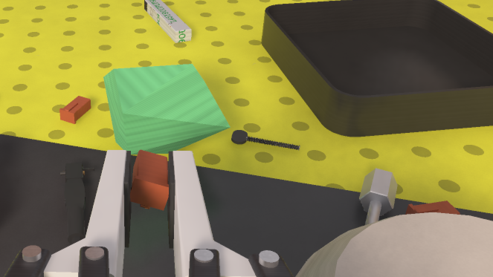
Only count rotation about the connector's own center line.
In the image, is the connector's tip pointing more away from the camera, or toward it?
away
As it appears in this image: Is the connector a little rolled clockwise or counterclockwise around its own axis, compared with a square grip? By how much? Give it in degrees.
16° clockwise
